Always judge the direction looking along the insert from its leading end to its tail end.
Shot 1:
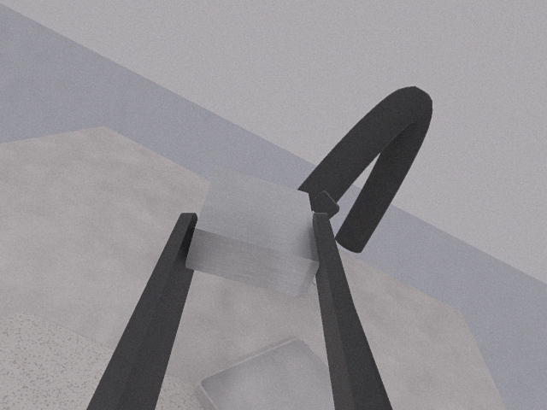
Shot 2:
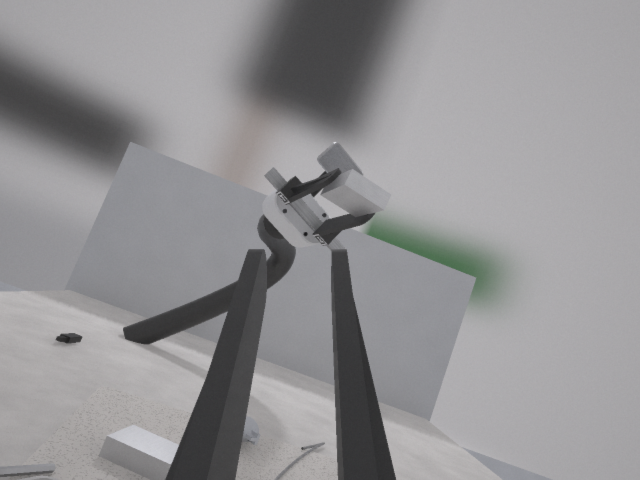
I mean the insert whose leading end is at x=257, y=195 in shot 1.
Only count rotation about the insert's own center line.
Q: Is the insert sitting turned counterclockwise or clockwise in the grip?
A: Counterclockwise
